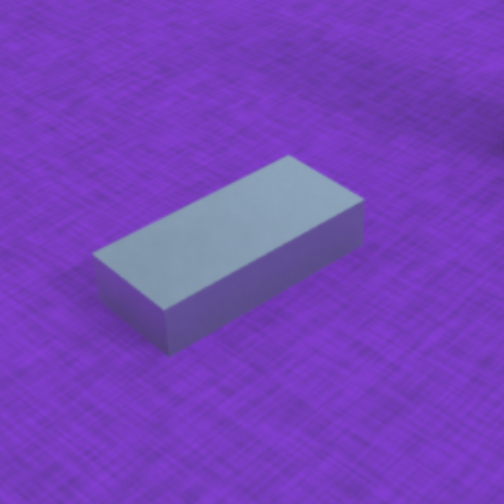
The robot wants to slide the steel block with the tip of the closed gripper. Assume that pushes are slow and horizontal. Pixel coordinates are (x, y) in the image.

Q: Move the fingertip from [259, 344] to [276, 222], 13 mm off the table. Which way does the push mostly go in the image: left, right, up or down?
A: up

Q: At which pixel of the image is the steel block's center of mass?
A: [233, 249]

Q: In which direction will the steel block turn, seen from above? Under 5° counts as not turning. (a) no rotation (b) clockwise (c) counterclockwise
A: c
